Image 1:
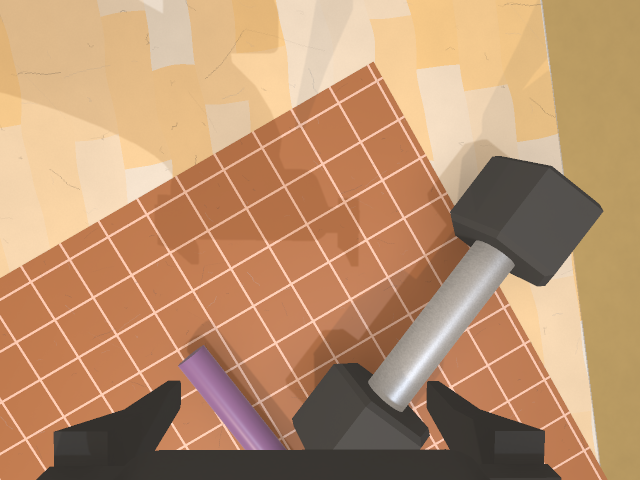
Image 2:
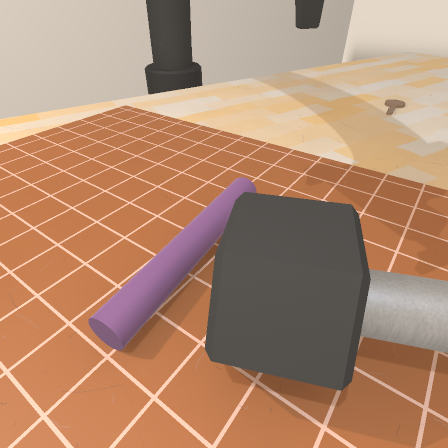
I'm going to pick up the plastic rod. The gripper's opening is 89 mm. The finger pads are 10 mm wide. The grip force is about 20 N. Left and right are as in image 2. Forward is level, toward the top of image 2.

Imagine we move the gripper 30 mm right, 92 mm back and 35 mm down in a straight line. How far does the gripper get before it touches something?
All the way
